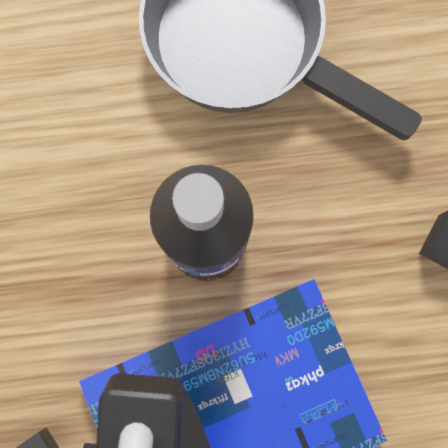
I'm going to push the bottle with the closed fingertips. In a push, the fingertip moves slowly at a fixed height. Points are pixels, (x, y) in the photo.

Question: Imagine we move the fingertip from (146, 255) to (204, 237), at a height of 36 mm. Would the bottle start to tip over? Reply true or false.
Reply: false

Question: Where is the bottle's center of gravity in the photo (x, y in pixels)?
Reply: (204, 228)
